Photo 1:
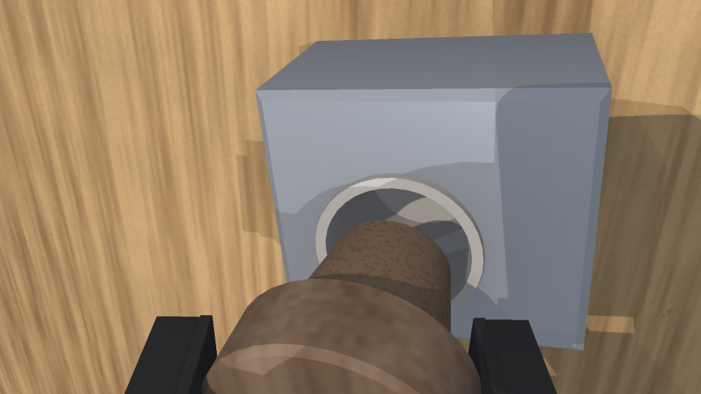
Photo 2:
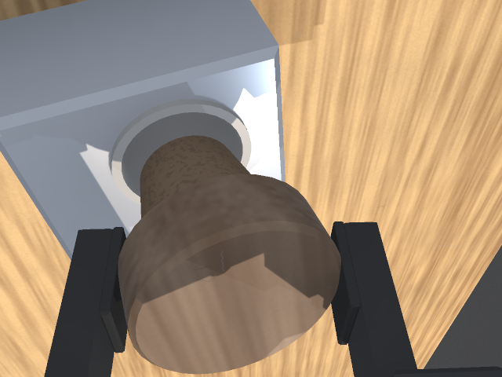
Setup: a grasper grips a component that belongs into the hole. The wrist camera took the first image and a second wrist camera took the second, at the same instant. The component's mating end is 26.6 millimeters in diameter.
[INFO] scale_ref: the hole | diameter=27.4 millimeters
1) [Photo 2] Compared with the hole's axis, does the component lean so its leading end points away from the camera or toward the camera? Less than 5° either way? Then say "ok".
Away

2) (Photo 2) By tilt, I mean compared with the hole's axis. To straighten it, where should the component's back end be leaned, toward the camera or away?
It should be leaned away from the camera.

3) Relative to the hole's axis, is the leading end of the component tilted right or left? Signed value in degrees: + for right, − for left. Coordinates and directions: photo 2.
-3
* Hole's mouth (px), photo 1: (396, 254)
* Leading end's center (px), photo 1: (391, 268)
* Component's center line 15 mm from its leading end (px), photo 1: (370, 329)
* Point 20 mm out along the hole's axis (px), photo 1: (372, 323)
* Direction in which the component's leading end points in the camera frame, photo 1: [0.28, -0.55, 0.78]
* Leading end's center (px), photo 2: (188, 176)
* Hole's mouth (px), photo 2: (184, 161)
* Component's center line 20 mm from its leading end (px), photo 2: (214, 239)
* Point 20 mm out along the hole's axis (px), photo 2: (206, 229)
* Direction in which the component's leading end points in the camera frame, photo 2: [-0.33, -0.62, 0.71]
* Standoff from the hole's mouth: 4.7 mm
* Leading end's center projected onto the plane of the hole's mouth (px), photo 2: (184, 162)
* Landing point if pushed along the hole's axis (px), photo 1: (396, 254)
